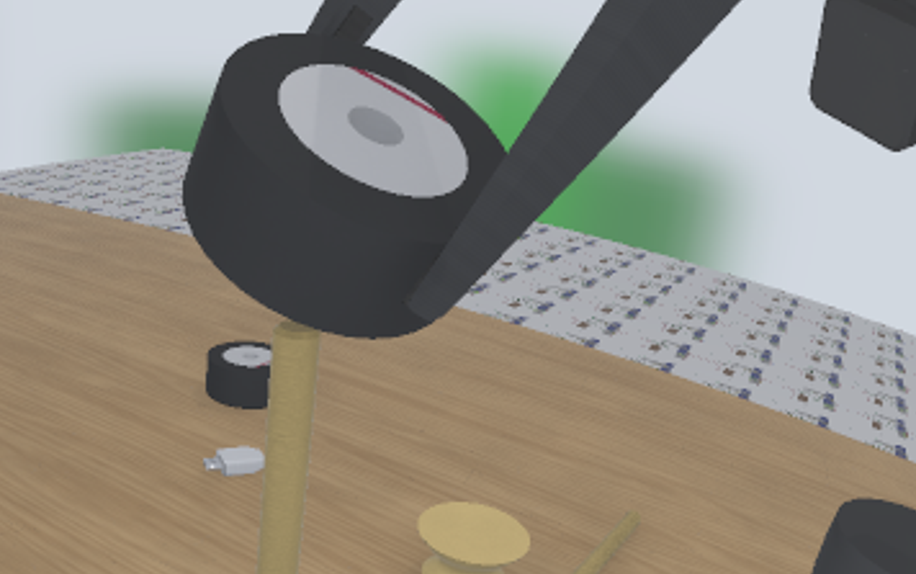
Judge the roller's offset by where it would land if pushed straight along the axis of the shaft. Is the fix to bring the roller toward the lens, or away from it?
Away from the lens, 2 mm.
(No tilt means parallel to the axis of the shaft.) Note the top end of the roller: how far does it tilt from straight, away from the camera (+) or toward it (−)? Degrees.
-28°
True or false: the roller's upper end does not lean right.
false
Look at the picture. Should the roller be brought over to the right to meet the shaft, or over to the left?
left
